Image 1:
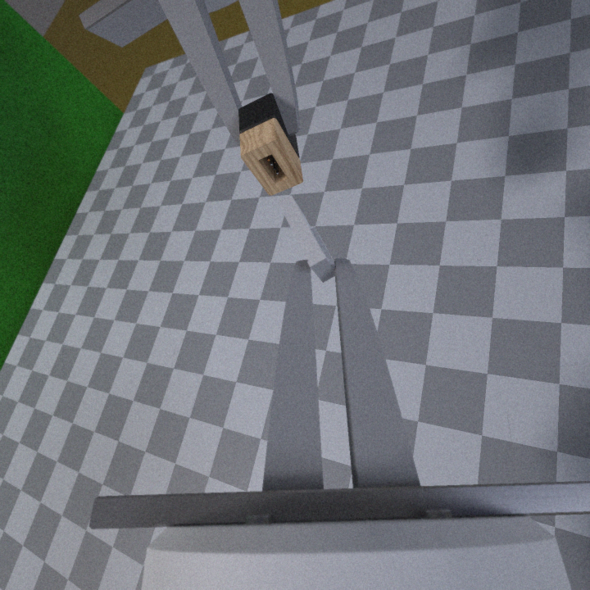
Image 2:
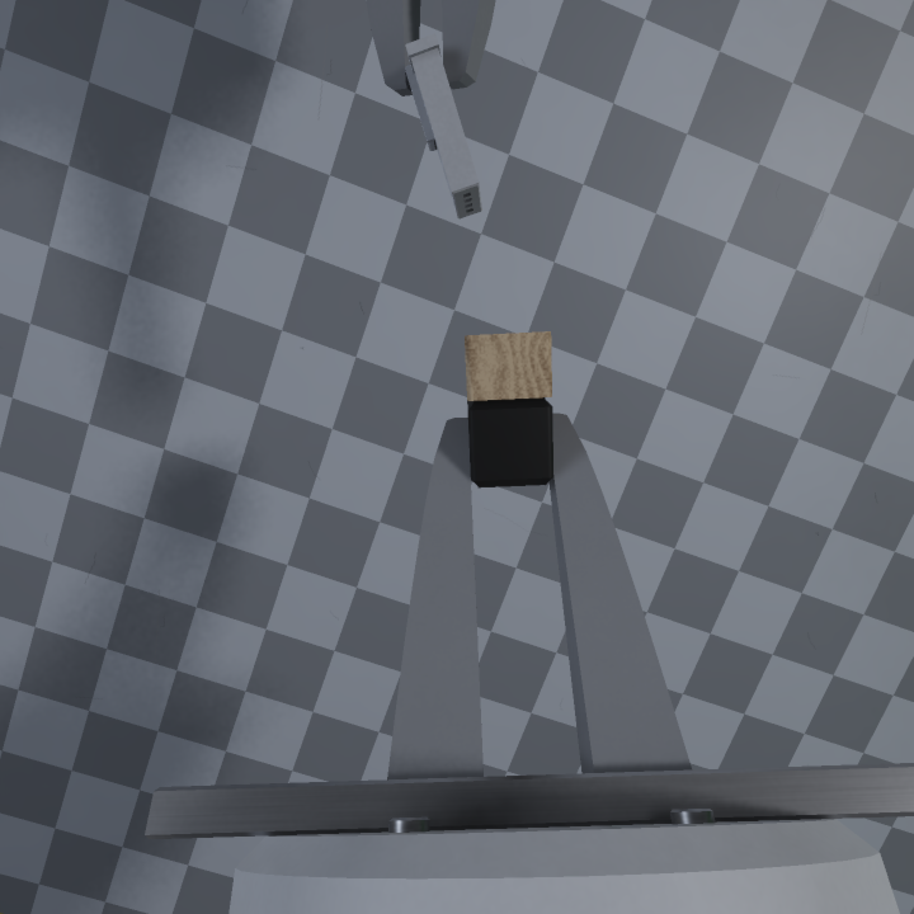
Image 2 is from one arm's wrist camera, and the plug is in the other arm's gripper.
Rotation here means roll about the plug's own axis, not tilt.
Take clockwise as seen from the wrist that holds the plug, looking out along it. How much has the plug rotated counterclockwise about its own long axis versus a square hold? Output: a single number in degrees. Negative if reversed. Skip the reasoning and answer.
19
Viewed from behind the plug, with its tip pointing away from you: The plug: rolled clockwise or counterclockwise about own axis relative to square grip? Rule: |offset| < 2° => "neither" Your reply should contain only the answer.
Counterclockwise
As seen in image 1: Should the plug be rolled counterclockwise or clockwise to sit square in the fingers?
Clockwise
